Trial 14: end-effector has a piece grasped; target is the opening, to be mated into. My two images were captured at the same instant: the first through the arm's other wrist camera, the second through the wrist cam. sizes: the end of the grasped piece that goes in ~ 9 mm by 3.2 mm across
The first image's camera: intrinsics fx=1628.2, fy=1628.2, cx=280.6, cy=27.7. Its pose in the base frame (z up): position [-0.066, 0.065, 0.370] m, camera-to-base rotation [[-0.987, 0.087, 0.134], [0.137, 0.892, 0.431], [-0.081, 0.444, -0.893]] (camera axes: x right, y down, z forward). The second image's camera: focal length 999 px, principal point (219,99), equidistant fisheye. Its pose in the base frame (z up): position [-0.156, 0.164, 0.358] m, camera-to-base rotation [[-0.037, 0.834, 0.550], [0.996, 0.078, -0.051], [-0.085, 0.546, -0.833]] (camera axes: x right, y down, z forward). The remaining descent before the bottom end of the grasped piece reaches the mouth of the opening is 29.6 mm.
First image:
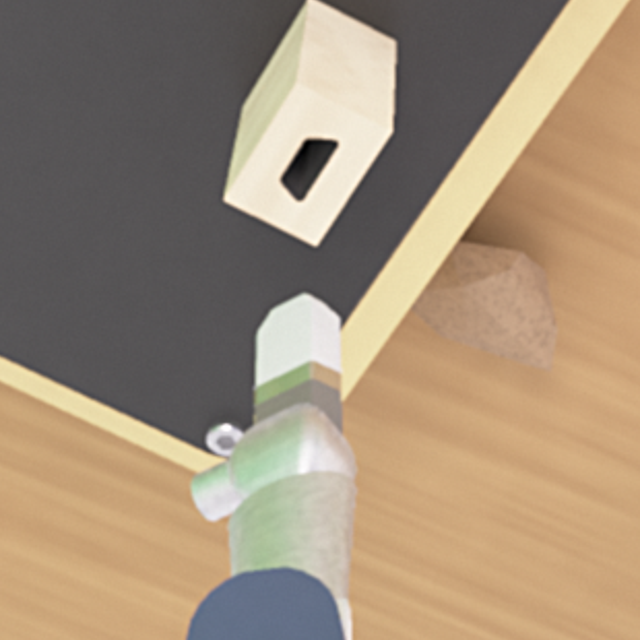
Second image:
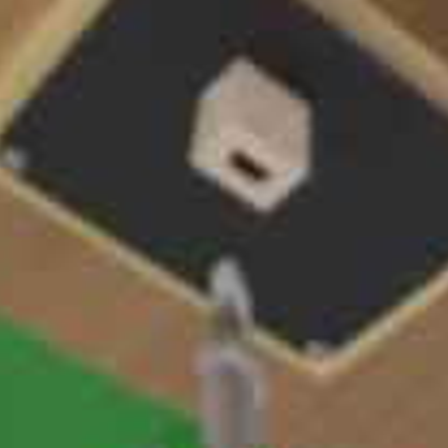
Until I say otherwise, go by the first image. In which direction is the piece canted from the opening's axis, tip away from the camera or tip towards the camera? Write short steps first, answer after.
If it were straight, the piece would be seen about 36° from end-on
It's seen about 40° from end-on
Its back end leans 40 - 36 = 4° away from the camera, so its tip points towards the camera
Final answer: towards
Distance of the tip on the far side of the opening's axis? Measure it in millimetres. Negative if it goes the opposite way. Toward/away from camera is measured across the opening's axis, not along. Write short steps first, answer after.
The first image: tip at (293,308), opening at (306,166)
The second image: tip at (230,271), opening at (248,167)
Let g be the gap along the axis, d the offset away from the first image's camera, and s the offset to the right in the first image
s ≈ 0.5 mm
In the first image it looks 14.2 mm out along the axis: 0.52 g + 0.85 d = 14.2
In the second image it looks -1.3 mm across the axis (right is positive): 0.98 d + 0.21 s = -1.3
Solving: g = 29.7 mm, d = -1.4 mm
Final answer: -1.4
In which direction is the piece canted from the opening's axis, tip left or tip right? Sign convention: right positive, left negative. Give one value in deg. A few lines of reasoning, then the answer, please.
Tip at (293,308)
30 mm back along its center line: (291,541)
If it were straight, that would be at (266,524)
The difference has a component of 27.0 px right
At about 12.0 px/mm, that's 27.0 / 12.0 = 2.2 mm
Its back end leans asin(2.2 / 30) = 4° that way, so its tip points left
Final answer: -4
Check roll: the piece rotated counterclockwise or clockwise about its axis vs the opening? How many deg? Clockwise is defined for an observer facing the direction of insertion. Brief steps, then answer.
Across its tip, its midline runs from (270,320) to (316,297)
Matched to the opening, that would run from (280,327) to (306,289)
So it's rolled about 29° clockwise
Final answer: clockwise, 29°
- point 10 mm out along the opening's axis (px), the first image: (300,213)
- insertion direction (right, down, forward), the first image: [0.08, -0.44, 0.89]
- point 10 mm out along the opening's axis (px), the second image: (245,201)
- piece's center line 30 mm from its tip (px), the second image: (229,406)
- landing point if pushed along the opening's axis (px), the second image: (242,163)
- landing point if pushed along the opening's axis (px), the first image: (312,156)
